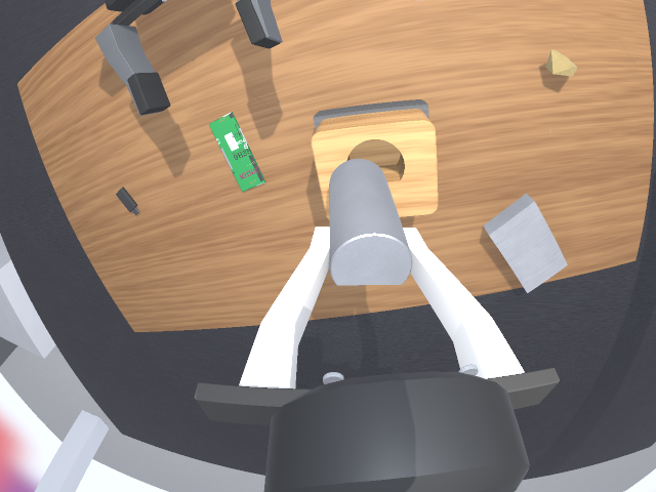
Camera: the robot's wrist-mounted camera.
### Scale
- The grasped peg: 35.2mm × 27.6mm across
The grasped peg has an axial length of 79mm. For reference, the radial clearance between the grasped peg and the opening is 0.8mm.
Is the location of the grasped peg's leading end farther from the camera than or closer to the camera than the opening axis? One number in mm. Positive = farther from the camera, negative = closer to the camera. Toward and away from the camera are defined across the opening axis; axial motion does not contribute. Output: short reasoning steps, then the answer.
Tip at (357, 184), opening at (375, 167)
Gap along the axis ≈ 9.7 mm
Pushed straight in, it lands at (358, 178)
Its miss has a component of 11.8 px farther from the camera
Scale that way ≈ 1.45 px/mm
Offset = 11.8 / 1.45 = 8.1 mm
Final answer: 8.1
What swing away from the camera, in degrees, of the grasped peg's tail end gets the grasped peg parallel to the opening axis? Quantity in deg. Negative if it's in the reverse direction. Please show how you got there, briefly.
Tip at (357, 184)
50 mm back along its center line: (365, 230)
If it were straight, that would be at (354, 227)
The difference has a component of 3.4 px farther from the camera
At about 1.75 px/mm, that's 3.4 / 1.75 = 1.9 mm
Its tail end leans asin(1.9 / 50) = 2° that way, so its tip points closer to the camera
Final answer: -2
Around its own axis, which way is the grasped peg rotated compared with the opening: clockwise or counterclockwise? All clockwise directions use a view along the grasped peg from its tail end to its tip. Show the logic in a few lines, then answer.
Across its tip, its midline runs from (330, 184) to (384, 185)
Matched to the opening, that would run from (330, 188) to (384, 180)
So it's rolled about 10° clockwise
Final answer: Clockwise
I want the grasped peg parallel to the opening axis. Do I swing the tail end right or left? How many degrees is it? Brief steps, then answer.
Tip at (357, 184)
50 mm back along its center line: (365, 230)
If it were straight, that would be at (354, 227)
The difference has a component of 10.7 px right
At about 2.06 px/mm, that's 10.7 / 2.06 = 5.2 mm
Its tail end leans asin(5.2 / 50) = 6° that way, so its tip points left
Final answer: Left, 6 degrees
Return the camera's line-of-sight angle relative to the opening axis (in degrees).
21 degrees
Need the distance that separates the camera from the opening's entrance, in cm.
21.1 cm
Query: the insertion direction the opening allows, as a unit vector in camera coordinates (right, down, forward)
[0.11, -0.57, 0.81]
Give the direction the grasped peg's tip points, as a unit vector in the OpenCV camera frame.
[0.00, -0.60, 0.80]
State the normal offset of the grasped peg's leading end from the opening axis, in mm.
13.6 mm
